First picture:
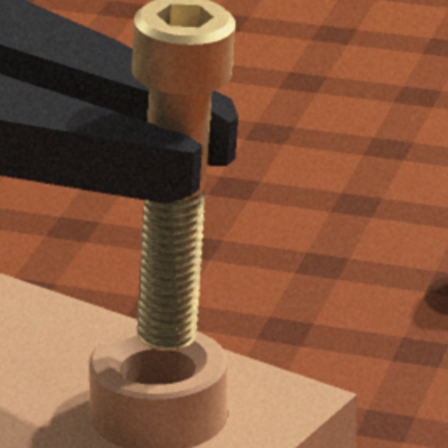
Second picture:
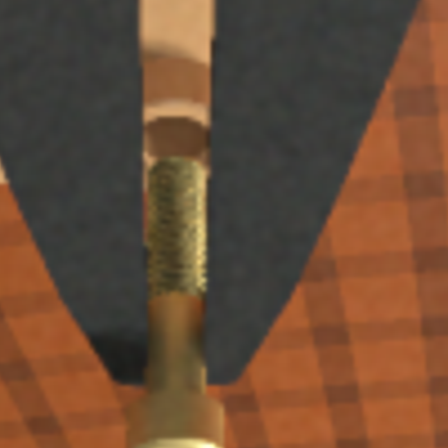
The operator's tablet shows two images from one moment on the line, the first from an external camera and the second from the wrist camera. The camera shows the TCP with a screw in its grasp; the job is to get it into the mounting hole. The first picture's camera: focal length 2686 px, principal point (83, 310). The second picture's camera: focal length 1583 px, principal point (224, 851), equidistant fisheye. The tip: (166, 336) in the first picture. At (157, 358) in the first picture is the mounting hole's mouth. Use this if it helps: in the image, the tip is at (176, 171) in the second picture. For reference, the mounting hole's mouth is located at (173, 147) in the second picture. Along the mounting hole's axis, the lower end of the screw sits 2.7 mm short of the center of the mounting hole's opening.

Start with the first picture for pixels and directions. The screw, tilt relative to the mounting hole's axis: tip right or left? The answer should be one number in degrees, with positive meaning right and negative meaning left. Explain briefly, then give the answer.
Tip at (166, 336)
30 mm back along its center line: (182, 64)
If it were straight, that would be at (160, 60)
The difference has a component of 21.5 px right
At about 10.78 px/mm, that's 21.5 / 10.78 = 2.0 mm
Its rear end leans asin(2.0 / 30) = 4° that way, so its tip points left
Answer: -4
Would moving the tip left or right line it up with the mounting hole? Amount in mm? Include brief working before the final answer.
Tip at (166, 336), mounting hole at (157, 358)
Gap along the axis ≈ 2.7 mm
Pushed straight in, it lands at (166, 359)
Its miss has a component of 8.9 px right
Scale that way ≈ 10.08 px/mm
Offset = 8.9 / 10.08 = 0.9 mm
Answer: Left, 0.9 mm
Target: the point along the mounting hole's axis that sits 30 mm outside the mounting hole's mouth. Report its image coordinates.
(151, 85)
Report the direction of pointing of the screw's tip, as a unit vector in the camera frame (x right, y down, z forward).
[-0.03, 0.84, 0.54]
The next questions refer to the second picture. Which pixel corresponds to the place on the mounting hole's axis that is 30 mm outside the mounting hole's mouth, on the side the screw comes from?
(170, 379)
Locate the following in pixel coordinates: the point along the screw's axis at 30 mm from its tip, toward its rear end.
(175, 419)
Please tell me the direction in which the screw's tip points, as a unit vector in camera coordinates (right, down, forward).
[-0.01, -0.97, 0.22]
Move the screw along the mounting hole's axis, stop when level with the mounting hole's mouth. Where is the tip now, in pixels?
(176, 152)
